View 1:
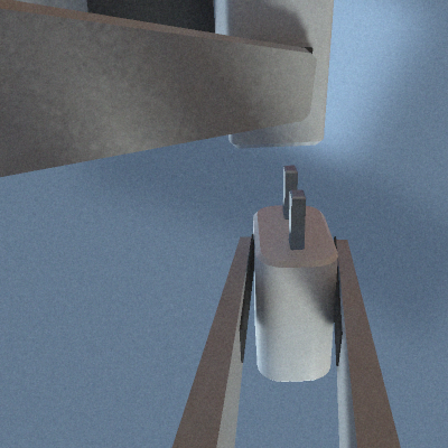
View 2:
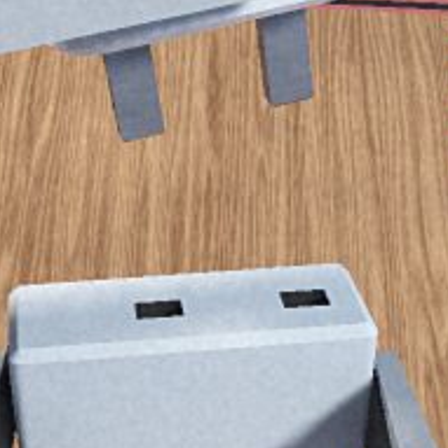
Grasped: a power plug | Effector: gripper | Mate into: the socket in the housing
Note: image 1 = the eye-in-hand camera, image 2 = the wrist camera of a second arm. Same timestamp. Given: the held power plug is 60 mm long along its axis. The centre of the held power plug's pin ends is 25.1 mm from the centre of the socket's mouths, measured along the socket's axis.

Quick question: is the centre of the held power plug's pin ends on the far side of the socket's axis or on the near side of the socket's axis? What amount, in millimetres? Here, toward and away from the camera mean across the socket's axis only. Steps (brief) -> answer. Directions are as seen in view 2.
View 2: leading end at [215, 116], socket at [232, 303]
View 1: leading end at [293, 179], socket at [256, 96]
Let g be the gap along the axis, d the offset away from view 2's camera, and s the offset to the right in view 2
s ≈ -2.7 mm
In view 2 it looks 27.0 mm out along the axis: 0.86 g + 0.52 d = 27.0
In view 1 it looks 11.0 mm across the axis (right is positive): 0.96 d - 0.27 s = 11.0
Solving: g = 24.9 mm, d = 10.7 mm
=> Far side, 10.7 mm
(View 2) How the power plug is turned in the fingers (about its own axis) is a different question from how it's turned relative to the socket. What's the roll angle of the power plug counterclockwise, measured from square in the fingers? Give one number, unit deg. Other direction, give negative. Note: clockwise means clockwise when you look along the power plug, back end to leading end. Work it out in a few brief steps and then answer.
Across its leading end, its midline runs from [120, 139] to [310, 94]
Square in the fingers, that would run from [122, 143] to [306, 90]
So it's rolled about 6° clockwise
=> -6
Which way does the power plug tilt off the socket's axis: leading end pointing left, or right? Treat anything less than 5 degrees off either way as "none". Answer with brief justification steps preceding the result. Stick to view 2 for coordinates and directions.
Leading end at [215, 116]
10 mm back along its center line: [205, 49]
If it were straight, that would be at [216, 48]
The difference has a component of 10.4 px left
At about 7.19 px/mm, that's 10.4 / 7.19 = 1.4 mm
Its back end leans asin(1.4 / 10) = 8° that way, so its leading end points right
=> Right
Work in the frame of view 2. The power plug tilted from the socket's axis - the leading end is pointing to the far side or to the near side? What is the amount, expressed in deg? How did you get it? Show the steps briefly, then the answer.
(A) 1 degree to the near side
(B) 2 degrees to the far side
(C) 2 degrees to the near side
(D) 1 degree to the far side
If it were straight, the power plug would be seen about 68° from end-on
It's seen about 66° from end-on
Its back end leans 68 - 66 = 2° to the near side, so its leading end points to the far side
=> B
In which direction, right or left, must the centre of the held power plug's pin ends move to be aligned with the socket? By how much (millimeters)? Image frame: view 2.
Right, 2.7 mm
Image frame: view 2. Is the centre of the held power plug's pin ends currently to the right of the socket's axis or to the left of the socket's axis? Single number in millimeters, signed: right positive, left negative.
-2.7
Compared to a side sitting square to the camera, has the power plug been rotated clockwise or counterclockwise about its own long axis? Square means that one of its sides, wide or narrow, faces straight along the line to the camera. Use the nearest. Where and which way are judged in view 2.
Counterclockwise
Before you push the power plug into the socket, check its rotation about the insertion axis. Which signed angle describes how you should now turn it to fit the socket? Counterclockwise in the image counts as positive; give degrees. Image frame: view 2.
-5°
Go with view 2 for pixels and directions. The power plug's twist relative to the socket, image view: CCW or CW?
CCW
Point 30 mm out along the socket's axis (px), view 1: [256, 194]
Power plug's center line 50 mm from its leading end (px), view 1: [290, 319]
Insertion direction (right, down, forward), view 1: [0.02, -0.80, -0.60]
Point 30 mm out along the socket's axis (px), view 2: [235, 112]
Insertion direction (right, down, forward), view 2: [0.02, 0.81, 0.58]
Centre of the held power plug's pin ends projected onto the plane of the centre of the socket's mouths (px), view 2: [214, 268]
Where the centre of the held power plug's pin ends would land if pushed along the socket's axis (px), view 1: [297, 96]
